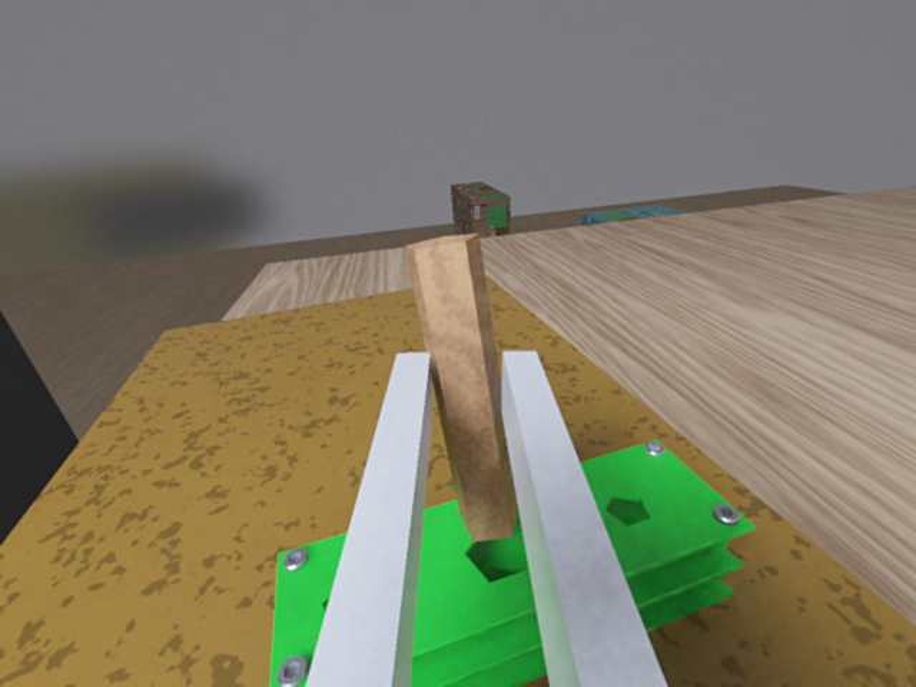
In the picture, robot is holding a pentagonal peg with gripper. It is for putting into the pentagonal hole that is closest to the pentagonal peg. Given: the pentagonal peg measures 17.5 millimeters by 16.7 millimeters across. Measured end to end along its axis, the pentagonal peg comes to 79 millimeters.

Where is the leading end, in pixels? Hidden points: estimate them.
[490, 519]
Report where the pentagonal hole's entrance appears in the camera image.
[498, 552]
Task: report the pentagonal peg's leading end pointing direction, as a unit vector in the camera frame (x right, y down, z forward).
[0.16, 0.93, 0.34]
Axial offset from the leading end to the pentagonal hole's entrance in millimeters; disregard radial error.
9 mm
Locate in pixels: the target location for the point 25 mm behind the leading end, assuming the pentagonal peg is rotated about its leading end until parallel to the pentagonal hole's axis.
[485, 451]
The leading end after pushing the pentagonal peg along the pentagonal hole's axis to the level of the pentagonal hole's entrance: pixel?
[491, 540]
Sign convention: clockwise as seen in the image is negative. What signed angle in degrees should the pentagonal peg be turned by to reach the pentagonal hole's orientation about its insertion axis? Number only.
17
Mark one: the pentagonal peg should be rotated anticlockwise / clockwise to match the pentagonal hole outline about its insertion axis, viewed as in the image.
anticlockwise
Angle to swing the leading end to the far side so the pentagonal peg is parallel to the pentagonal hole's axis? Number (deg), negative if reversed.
7
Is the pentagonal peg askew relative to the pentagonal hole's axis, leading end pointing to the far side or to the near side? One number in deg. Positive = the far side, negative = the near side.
-7
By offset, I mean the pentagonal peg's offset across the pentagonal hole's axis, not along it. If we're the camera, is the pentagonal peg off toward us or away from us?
away from us
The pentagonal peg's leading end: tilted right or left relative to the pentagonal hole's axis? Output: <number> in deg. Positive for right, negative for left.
5
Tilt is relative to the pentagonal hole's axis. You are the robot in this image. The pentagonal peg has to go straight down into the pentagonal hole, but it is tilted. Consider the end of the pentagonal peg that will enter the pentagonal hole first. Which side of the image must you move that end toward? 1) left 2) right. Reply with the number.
1
